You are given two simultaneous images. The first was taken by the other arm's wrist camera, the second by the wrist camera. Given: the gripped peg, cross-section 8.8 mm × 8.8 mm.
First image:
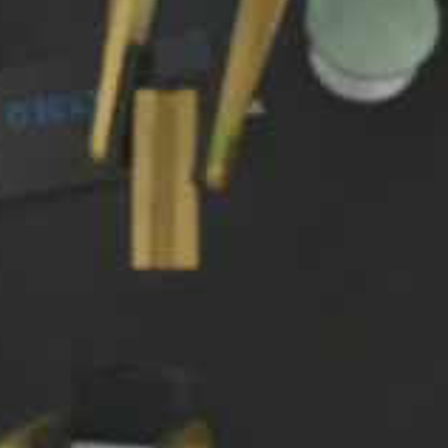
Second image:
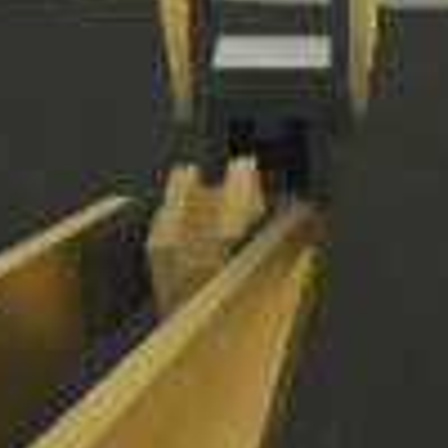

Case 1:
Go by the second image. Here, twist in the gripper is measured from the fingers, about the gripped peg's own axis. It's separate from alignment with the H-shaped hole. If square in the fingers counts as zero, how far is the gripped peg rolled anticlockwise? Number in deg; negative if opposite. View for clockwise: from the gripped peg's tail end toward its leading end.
7.4

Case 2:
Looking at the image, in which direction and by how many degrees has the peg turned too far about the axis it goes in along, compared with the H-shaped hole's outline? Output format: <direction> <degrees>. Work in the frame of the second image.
counterclockwise 8.2

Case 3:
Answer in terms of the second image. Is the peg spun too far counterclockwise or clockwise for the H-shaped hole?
Counterclockwise

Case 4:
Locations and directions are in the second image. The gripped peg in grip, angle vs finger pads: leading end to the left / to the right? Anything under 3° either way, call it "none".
left

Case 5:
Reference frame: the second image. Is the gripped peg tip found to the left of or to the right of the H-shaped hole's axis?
left

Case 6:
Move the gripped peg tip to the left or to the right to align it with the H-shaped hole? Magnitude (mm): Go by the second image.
right, 4.7 mm

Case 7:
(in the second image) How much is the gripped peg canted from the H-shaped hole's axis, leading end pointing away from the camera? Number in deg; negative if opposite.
6.0

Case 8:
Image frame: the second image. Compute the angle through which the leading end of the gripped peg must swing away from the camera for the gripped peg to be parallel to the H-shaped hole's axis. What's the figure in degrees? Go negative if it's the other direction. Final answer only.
-6.0

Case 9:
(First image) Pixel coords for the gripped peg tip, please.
[165, 266]

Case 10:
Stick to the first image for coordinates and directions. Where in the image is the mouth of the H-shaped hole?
[134, 369]

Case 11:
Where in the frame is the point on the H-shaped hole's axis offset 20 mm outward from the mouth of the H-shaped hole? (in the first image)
[138, 238]

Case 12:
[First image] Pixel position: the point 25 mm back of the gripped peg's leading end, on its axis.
[168, 101]

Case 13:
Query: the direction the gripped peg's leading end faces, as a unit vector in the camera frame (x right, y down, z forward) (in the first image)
[-0.01, 1.00, 0.00]

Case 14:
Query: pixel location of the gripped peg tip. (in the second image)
[221, 202]

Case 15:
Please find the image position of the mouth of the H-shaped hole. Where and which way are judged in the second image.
[269, 154]

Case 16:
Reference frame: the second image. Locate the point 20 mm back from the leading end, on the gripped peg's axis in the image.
[208, 265]

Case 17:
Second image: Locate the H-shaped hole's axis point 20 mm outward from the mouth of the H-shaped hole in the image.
[263, 223]

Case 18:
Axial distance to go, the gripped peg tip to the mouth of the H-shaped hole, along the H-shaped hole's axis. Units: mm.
15.8 mm

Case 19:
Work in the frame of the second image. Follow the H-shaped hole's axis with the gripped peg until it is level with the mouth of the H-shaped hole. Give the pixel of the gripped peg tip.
[230, 150]

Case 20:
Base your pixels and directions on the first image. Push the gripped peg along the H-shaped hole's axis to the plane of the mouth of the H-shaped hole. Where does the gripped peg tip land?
[163, 371]

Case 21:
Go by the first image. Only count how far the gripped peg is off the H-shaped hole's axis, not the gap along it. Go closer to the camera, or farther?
Farther.

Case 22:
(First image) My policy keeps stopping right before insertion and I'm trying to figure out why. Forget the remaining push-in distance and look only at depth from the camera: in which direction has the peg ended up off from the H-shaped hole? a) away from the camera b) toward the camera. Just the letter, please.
b
